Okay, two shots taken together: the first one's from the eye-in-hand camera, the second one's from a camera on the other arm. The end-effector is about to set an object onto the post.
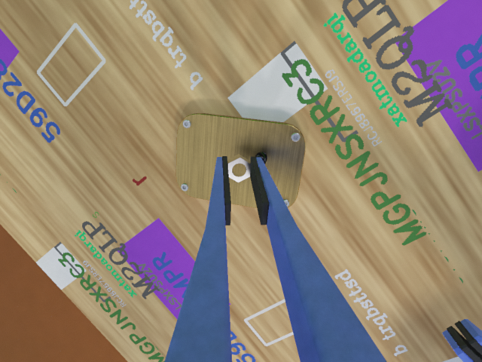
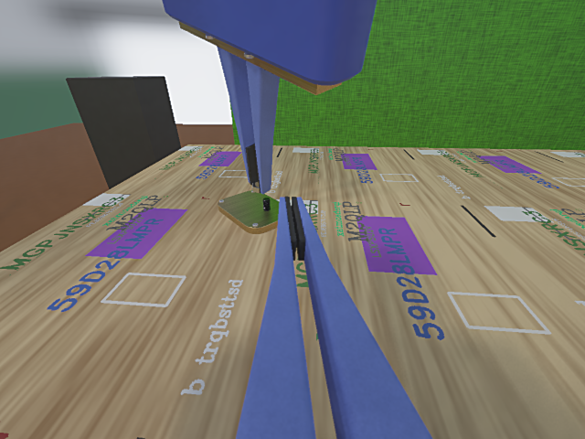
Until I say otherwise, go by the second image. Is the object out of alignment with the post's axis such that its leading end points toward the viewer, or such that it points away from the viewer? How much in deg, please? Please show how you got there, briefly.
If it were straight, the object would be seen about 67° from end-on
It's seen about 48° from end-on
Its back end leans 67 - 48 = 19° toward the viewer, so its leading end points away from the viewer
Answer: Away, 19°
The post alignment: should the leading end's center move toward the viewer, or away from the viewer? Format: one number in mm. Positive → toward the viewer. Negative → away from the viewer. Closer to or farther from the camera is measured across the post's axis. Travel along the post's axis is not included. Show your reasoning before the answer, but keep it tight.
The second image: leading end at (258, 189), post at (266, 198)
The first image: leading end at (237, 165), post at (258, 162)
Let g be the gap along the axis, d the offset away from the second image's camera, and s the offset to the right in the second image
s ≈ -5.7 mm
In the second image it looks 8.3 mm out along the axis: 0.9 g + 0.43 d + 0.01 s = 8.3
In the first image it looks -7.2 mm across the axis (right is positive): -0.98 d + 0.19 s = -7.2
Solving: g = 6.3 mm, d = 6.2 mm
Answer: 6.2
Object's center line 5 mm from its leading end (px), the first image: (239, 170)
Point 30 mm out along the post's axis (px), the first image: (247, 181)
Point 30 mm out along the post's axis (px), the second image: (263, 162)
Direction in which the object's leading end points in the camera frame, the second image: [-0.14, 0.66, 0.74]
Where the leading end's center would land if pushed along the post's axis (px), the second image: (259, 196)
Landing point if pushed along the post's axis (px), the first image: (240, 162)
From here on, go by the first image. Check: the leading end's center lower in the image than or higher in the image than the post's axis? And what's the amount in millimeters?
Lower, 0.5 mm
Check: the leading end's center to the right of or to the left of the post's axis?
Left
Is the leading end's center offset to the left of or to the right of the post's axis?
Left
